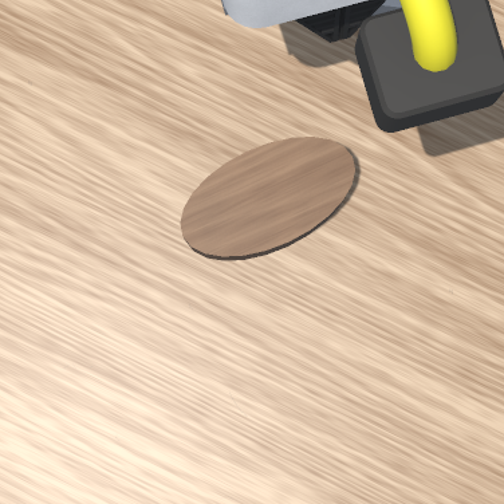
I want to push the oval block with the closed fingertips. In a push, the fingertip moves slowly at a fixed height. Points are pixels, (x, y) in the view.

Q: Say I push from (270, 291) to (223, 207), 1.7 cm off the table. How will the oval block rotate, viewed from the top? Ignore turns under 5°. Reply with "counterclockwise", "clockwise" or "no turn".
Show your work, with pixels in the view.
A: In the view, it goes mostly up.
The center of mass is at (267, 199).
The push's line passes left of the center of mass.
Pushing up, left of the center of mass, turns it clockwise.
Answer: clockwise
